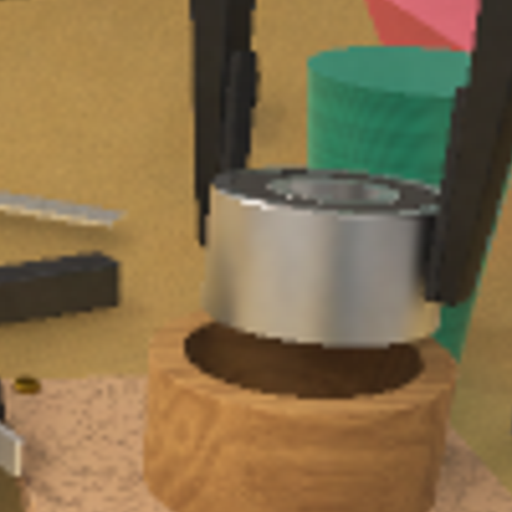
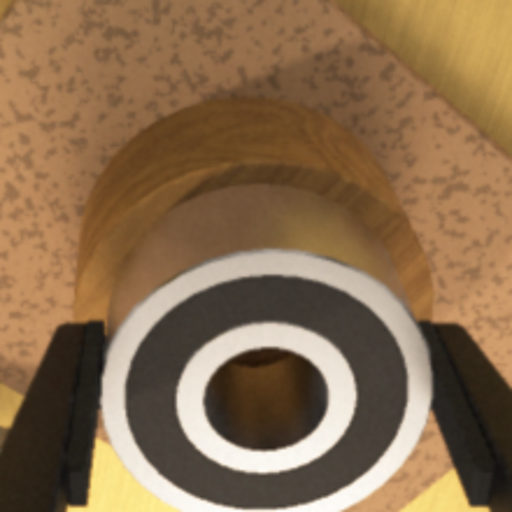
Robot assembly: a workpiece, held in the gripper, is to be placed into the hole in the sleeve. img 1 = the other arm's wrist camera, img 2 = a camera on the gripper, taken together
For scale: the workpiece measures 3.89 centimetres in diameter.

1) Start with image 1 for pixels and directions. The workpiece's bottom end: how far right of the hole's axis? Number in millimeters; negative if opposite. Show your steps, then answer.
Leading end at (319, 312), hole at (302, 353)
Gap along the axis ≈ 5.4 mm
Pushed straight in, it lands at (315, 345)
Its miss has a component of 12.0 px right
Scale that way ≈ 6.07 px/mm
Offset = 12.0 / 6.07 = 2.0 mm
So: 2.0
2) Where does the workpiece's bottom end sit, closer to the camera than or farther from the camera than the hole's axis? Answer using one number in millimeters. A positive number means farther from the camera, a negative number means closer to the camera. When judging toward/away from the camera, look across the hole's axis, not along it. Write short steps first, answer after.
Image 1: leading end at (319, 312), hole at (302, 353)
Image 2: leading end at (254, 320), hole at (254, 326)
Let g be the gap along the axis, d the offset away from image 1's camera, and s the offset to the right in image 1
s ≈ 2.0 mm
In image 1 it looks 6.5 mm out along the axis: 0.94 g + 0.34 d = 6.5
In image 2 it looks -0.8 mm out along the axis: 0.57 g - 0.76 d - 0.3 s = -0.8
Solving: g = 5.4 mm, d = 4.3 mm
So: 4.3
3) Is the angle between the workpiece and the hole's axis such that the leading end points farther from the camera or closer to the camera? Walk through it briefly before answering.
If it were straight, the workpiece would be seen about 72° from end-on
It's seen about 76° from end-on
Its rear end leans 76 - 72 = 4° farther from the camera, so its leading end points closer to the camera
So: Closer
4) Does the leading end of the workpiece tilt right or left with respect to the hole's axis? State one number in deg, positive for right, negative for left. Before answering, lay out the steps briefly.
Leading end at (319, 312)
10 mm back along its center line: (327, 248)
If it were straight, that would be at (326, 250)
The difference has a component of 0.2 px right
At about 6.26 px/mm, that's 0.2 / 6.26 = 0.0 mm
Its rear end leans asin(0.0 / 10) = 0° that way
So: 0
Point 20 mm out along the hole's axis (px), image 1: (316, 227)
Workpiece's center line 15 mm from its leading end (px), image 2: (263, 382)
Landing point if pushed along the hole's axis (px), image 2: (250, 298)
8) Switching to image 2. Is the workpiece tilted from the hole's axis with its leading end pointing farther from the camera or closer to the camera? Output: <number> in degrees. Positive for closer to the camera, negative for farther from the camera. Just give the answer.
-4
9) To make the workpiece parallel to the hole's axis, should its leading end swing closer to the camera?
Yes
